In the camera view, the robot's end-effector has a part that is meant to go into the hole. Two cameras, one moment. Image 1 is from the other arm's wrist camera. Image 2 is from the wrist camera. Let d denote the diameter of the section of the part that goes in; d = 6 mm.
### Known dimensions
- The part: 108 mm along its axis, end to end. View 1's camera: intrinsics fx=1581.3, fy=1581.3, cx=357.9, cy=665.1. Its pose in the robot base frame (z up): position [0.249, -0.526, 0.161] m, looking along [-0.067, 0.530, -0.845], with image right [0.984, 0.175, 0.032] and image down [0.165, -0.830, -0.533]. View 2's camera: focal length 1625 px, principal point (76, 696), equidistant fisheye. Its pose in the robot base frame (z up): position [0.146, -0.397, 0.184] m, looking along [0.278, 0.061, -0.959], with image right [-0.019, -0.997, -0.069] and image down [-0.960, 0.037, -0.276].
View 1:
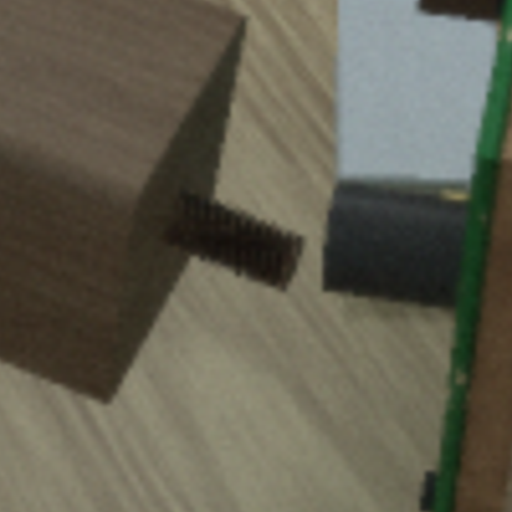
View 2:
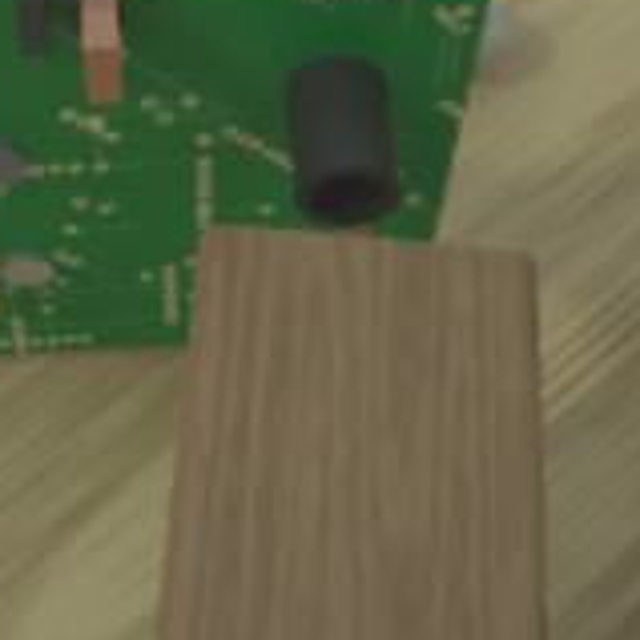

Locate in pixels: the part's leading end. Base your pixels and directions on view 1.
(294, 265)
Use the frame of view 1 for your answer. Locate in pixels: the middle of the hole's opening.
(331, 236)
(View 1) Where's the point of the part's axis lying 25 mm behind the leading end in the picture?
(50, 165)
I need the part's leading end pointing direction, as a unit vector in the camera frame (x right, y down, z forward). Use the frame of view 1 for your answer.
[0.93, 0.37, 0.03]
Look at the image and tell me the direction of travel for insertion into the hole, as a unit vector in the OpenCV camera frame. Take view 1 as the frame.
[0.98, 0.16, -0.07]
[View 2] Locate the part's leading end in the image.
(360, 246)
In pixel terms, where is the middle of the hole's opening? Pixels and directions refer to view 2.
(348, 198)
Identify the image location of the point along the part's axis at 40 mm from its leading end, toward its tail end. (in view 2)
(344, 612)
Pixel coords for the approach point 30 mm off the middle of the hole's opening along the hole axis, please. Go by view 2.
(379, 493)
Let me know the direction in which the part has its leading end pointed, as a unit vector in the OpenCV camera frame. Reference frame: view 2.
[0.13, -0.89, 0.45]
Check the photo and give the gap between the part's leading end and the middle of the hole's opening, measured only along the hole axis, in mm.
3 mm
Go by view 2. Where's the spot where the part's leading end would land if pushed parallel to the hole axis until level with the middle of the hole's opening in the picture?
(357, 216)
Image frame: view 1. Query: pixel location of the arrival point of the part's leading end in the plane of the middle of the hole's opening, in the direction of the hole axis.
(328, 270)
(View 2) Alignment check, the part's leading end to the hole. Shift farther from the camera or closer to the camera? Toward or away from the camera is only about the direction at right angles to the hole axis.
closer
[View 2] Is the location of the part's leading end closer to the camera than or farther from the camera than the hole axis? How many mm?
farther, 3 mm
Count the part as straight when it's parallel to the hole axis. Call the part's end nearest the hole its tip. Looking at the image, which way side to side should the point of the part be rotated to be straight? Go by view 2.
Left
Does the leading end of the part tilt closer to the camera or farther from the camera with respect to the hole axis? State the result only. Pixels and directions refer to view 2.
farther
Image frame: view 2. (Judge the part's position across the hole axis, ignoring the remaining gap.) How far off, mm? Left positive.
-1 mm
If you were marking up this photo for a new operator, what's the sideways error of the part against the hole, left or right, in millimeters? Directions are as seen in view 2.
Right, 1 mm
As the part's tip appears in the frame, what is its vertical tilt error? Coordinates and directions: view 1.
Tip tilted down
